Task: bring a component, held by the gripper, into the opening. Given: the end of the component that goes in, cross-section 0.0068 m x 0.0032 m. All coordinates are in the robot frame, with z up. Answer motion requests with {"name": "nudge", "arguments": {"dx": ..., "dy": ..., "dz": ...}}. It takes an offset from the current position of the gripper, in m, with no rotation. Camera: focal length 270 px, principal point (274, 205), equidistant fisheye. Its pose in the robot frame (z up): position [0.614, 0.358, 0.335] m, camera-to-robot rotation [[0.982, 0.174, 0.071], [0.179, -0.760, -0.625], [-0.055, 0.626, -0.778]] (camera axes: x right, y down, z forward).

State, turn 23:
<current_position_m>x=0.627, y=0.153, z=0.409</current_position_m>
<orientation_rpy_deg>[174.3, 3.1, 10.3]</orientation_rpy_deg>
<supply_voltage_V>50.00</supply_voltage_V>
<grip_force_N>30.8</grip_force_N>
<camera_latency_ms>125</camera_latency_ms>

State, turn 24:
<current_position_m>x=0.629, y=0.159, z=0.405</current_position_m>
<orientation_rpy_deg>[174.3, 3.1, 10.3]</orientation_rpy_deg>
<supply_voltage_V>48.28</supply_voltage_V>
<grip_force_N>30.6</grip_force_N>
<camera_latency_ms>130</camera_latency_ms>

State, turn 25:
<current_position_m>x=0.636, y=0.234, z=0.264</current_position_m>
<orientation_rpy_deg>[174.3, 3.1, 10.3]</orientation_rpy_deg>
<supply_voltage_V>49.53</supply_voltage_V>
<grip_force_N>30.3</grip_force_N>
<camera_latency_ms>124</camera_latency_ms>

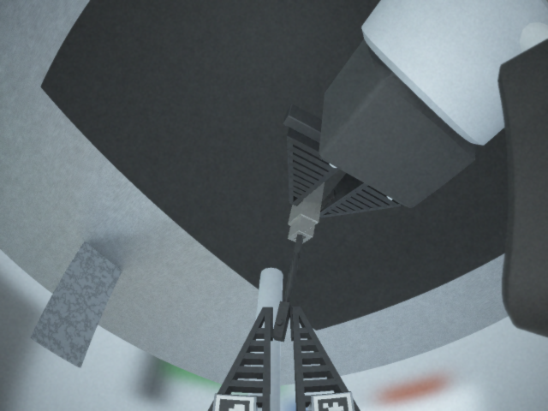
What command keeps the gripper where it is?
{"name": "nudge", "arguments": {"dx": 0.000, "dy": 0.000, "dz": 0.000}}

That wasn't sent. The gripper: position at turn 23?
x=0.627, y=0.153, z=0.409
